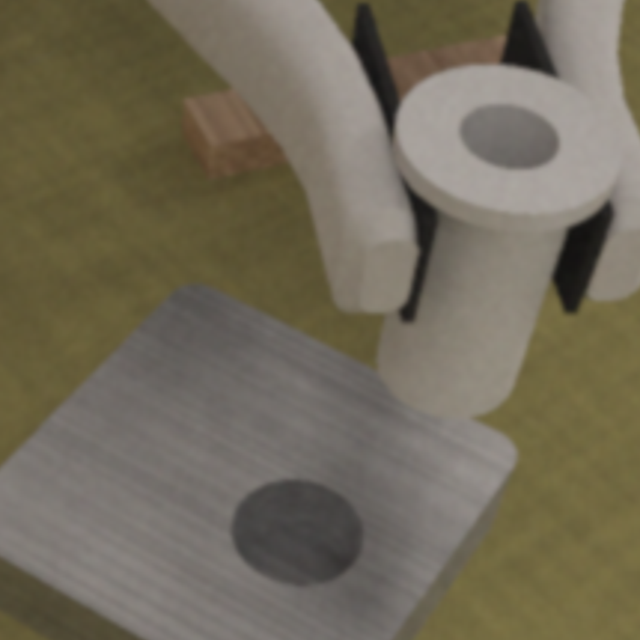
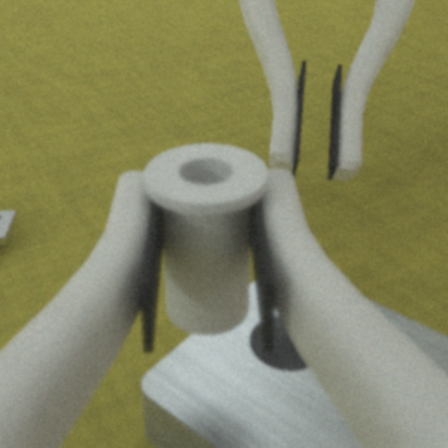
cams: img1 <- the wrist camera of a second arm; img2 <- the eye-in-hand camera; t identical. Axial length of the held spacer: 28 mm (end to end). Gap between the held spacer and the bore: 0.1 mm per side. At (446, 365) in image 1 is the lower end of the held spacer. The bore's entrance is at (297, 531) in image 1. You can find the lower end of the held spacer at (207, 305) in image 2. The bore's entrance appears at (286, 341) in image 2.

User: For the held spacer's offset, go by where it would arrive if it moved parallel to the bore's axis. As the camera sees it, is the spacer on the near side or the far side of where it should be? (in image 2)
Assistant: the near side
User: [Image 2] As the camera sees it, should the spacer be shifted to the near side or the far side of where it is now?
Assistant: the far side
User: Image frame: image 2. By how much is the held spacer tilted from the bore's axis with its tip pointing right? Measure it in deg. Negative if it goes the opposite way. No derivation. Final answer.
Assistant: 0
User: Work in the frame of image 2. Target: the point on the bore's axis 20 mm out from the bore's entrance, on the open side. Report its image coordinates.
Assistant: (290, 263)
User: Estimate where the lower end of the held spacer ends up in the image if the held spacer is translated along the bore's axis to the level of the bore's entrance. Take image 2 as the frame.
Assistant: (208, 374)
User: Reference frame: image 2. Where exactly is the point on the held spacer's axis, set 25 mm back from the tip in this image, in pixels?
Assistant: (206, 188)
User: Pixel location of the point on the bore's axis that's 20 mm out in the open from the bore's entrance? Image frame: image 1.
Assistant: (317, 411)
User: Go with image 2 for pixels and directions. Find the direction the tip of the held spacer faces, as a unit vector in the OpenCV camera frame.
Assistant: [0.01, 0.93, 0.37]
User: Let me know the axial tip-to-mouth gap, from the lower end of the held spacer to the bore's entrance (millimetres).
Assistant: 17.0 mm
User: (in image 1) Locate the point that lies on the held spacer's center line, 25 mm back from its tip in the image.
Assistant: (500, 169)
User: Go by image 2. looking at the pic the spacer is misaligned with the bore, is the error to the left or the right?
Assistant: to the left
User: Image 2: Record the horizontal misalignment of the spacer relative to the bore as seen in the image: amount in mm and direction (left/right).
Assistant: 15.7 mm left
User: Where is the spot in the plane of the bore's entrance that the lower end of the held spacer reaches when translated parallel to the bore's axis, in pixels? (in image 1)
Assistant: (417, 468)
